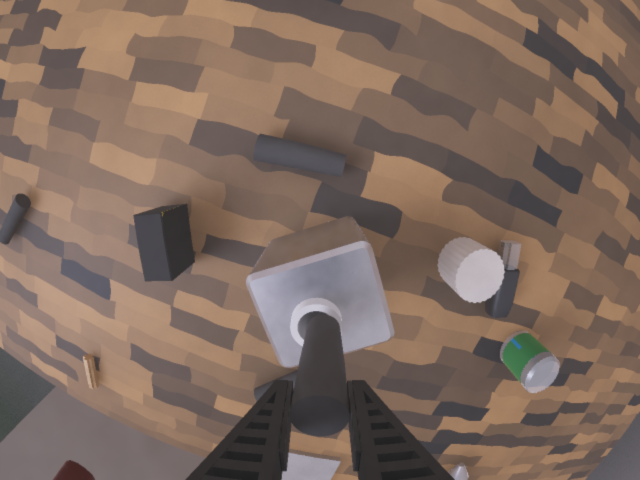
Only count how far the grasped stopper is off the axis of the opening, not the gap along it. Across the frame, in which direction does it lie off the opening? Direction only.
right
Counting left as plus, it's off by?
-2.4 mm
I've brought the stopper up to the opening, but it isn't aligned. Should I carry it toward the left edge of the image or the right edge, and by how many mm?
The left edge, 2.4 mm
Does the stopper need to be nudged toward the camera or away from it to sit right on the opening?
Away from it
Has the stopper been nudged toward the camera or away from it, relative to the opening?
Toward it
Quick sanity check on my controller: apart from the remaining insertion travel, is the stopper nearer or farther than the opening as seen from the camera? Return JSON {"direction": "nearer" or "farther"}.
{"direction": "nearer"}
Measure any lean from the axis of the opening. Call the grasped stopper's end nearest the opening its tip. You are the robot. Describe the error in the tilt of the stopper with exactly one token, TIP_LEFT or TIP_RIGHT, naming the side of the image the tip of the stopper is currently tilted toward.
TIP_RIGHT
